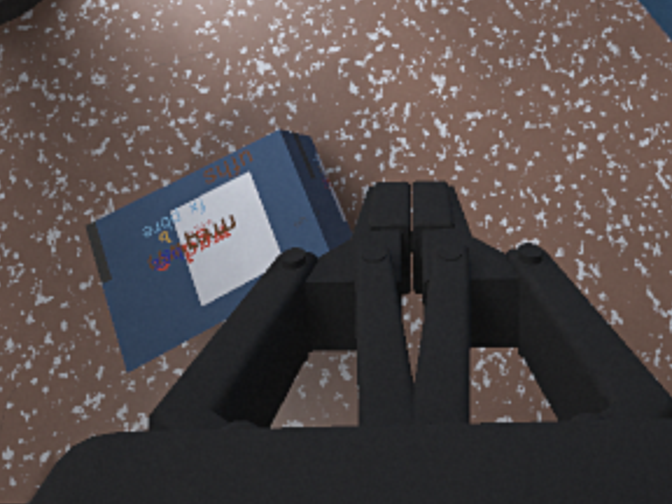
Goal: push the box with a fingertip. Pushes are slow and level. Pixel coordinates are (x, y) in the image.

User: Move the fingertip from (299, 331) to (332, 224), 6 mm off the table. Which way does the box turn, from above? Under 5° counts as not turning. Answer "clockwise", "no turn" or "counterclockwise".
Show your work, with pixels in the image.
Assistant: In the image, it goes mostly up.
The center of mass is at (237, 231). Projected to the push's height, it's at (255, 223).
The push's line passes right of the center of mass.
Pushing up, right of the center of mass, turns it counterclockwise.
Answer: counterclockwise
